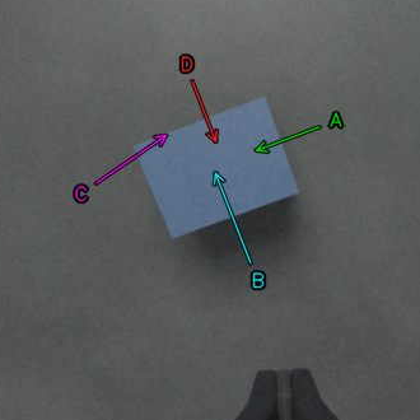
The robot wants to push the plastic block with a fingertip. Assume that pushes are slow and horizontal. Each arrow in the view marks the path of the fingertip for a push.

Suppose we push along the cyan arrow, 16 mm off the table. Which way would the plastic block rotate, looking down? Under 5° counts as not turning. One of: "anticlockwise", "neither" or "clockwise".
clockwise
